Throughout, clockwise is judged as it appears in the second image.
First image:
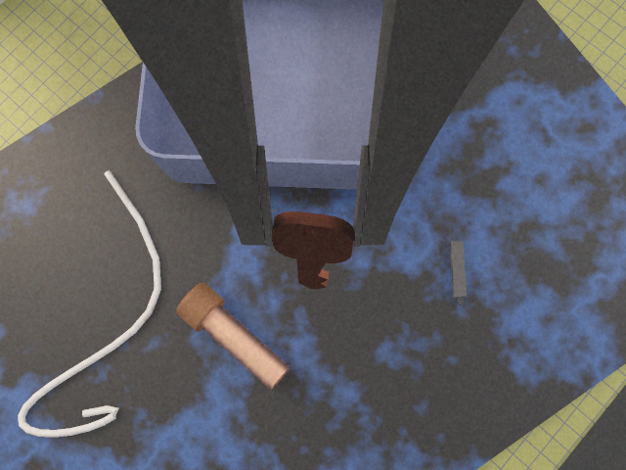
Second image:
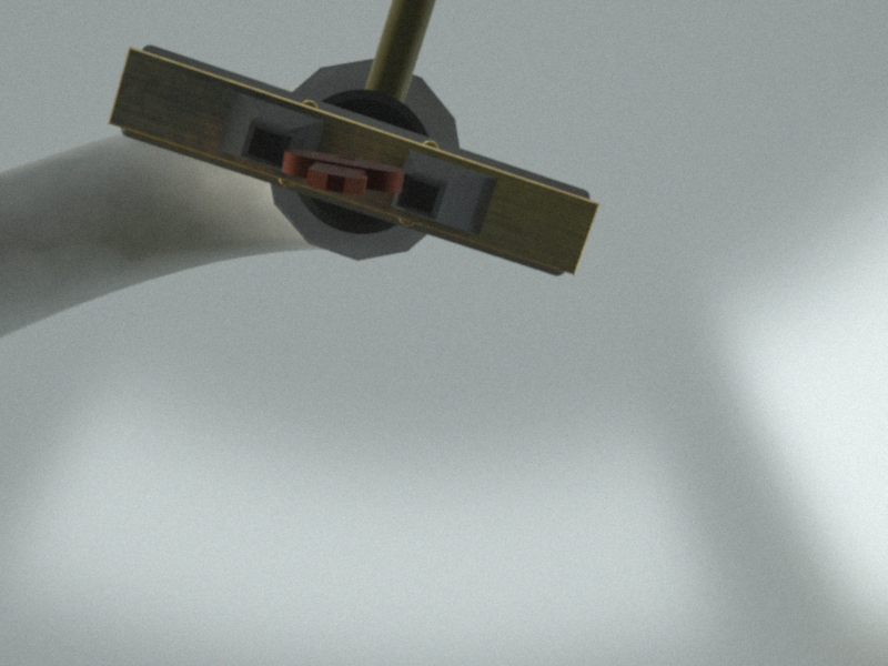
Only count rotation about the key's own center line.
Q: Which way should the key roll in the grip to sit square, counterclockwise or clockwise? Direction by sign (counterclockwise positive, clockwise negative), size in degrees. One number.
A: -8
